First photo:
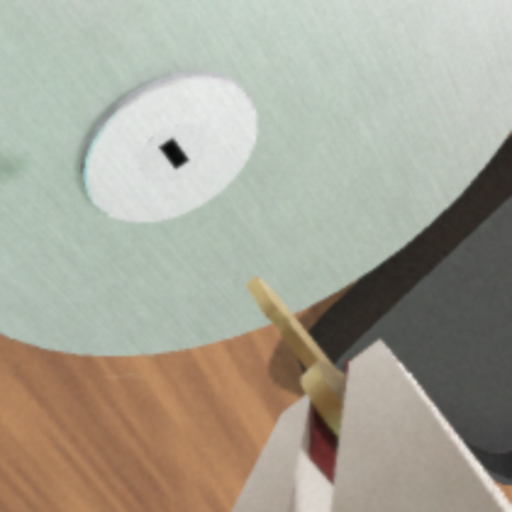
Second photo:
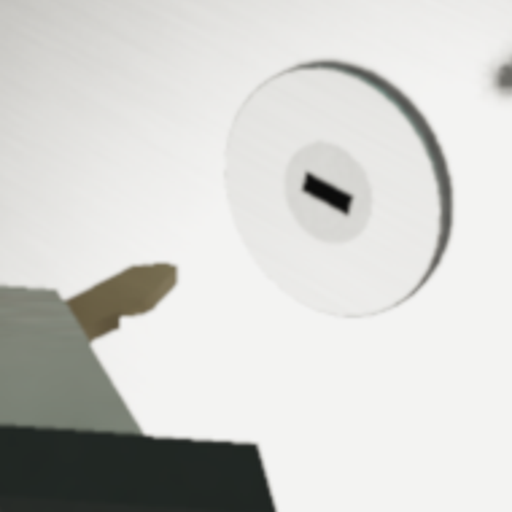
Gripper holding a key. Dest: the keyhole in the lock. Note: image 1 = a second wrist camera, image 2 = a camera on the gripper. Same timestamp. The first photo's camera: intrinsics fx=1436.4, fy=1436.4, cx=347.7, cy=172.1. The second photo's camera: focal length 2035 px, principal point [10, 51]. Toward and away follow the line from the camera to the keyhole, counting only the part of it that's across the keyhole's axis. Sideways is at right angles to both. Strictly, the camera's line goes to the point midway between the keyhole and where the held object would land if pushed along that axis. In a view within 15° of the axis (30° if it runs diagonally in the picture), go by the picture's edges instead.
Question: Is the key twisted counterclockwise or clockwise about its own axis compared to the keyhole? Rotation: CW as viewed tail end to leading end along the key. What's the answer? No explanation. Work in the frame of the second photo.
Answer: counterclockwise

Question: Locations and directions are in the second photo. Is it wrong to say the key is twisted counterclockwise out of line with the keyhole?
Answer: No

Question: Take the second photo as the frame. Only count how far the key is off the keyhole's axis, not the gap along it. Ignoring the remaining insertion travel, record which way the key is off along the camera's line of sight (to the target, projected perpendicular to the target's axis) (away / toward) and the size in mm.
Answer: Toward, 1.3 mm

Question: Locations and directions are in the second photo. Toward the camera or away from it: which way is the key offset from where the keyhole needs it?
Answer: Toward

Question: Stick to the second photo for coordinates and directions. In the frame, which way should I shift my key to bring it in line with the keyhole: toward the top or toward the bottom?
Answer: top

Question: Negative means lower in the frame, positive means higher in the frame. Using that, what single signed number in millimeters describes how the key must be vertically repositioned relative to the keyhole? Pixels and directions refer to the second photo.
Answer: +1.1 mm

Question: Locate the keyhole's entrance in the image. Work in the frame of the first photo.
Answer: [174, 153]

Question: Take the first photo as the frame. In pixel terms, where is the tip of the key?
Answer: [253, 282]

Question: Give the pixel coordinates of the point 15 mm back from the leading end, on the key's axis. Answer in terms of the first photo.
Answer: [307, 351]

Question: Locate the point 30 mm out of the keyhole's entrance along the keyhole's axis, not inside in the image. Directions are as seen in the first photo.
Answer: [255, 281]

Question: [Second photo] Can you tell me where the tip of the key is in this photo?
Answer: [172, 272]

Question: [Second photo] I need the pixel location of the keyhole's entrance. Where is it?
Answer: [327, 193]

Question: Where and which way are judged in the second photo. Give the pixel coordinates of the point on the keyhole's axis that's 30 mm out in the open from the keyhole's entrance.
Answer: [166, 263]

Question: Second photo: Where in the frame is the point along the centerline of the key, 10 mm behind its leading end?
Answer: [109, 305]

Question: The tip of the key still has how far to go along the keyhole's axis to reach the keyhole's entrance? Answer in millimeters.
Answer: 31.1 mm

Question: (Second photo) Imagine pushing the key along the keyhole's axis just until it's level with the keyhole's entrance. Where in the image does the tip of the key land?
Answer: [339, 198]

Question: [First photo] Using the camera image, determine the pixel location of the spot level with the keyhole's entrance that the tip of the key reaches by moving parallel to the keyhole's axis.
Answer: [169, 148]
